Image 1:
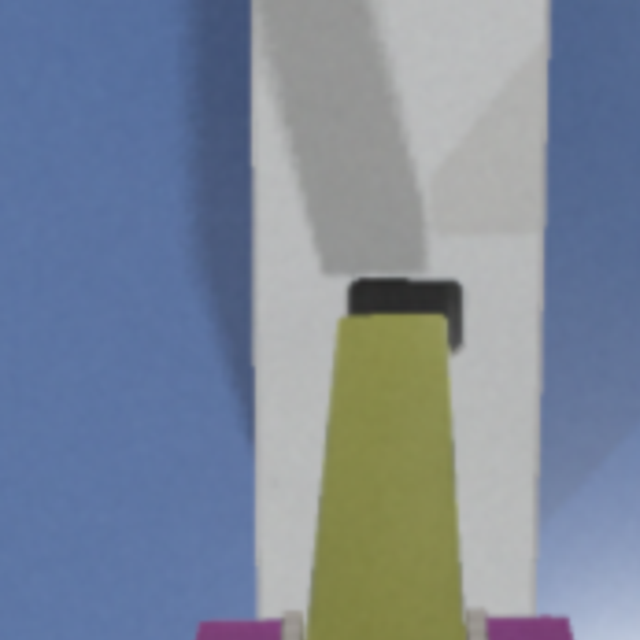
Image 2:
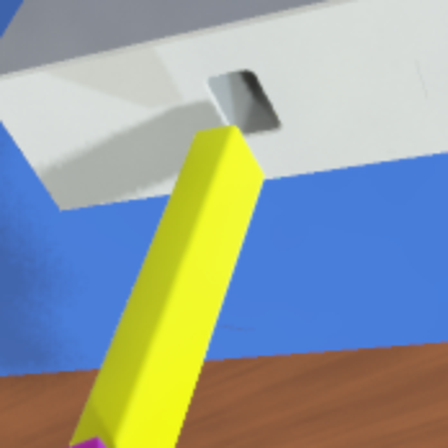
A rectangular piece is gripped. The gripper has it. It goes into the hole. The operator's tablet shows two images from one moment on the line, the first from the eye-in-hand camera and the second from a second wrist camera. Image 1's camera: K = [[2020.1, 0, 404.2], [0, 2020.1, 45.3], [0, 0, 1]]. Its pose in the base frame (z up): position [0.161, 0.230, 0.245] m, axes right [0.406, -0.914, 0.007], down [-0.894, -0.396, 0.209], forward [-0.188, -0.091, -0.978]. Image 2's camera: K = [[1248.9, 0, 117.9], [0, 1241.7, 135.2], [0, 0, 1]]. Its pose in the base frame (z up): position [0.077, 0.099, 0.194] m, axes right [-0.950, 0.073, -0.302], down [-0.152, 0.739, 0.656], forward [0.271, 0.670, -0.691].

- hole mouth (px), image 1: x=405, y=316
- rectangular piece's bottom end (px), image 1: x=392, y=348
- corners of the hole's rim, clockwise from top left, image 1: x=348, y=279, x=463, y=279, x=462, y=353, x=348, y=352
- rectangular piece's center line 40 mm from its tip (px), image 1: x=387, y=562
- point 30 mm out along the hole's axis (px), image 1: x=408, y=454
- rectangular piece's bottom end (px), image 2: x=230, y=155
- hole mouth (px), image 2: x=242, y=104
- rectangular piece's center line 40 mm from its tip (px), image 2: x=133, y=417
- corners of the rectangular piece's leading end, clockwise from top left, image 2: x=193, y=131, x=235, y=124, x=266, y=178, x=224, y=185
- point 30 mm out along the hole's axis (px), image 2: x=180, y=275
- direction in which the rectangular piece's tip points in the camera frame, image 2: [0.31, -0.66, 0.68]
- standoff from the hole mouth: 8.4 mm
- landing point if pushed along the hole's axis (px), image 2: x=245, y=111
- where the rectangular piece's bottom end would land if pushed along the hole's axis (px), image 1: x=391, y=314
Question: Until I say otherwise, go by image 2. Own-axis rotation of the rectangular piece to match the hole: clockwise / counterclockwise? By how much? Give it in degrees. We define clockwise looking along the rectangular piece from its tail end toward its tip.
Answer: clockwise, 1 degree
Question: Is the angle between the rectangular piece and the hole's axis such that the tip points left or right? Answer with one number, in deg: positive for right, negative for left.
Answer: 0
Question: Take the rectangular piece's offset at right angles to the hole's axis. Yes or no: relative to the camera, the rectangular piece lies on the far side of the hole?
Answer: Yes
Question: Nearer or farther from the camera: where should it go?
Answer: nearer
